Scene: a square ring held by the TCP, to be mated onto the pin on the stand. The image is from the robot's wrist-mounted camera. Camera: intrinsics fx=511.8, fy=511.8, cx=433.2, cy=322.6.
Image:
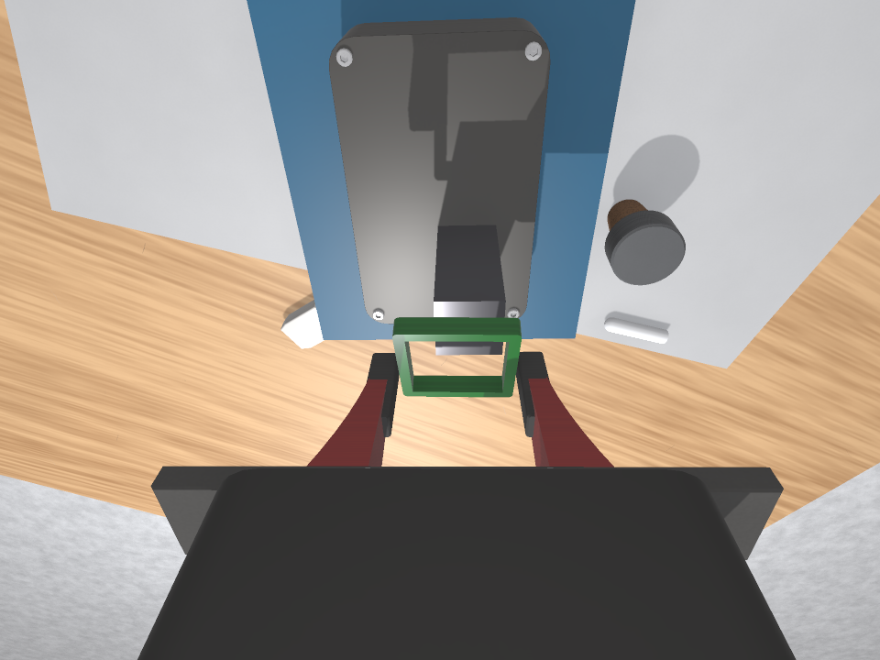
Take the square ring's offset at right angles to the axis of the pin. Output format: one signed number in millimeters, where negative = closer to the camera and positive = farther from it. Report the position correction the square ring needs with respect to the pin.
2
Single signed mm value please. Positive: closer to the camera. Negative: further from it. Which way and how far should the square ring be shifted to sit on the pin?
-2
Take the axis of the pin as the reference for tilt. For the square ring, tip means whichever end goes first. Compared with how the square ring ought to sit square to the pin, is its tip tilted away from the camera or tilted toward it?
Toward it
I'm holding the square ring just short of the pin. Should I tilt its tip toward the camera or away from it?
Away from the camera.
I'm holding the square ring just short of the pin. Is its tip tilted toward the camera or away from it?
Toward the camera.
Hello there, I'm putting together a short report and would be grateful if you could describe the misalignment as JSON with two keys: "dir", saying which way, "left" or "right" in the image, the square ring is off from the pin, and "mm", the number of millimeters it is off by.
{"dir": "left", "mm": 4}
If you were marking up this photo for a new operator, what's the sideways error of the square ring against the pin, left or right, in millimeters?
Left, 4 mm
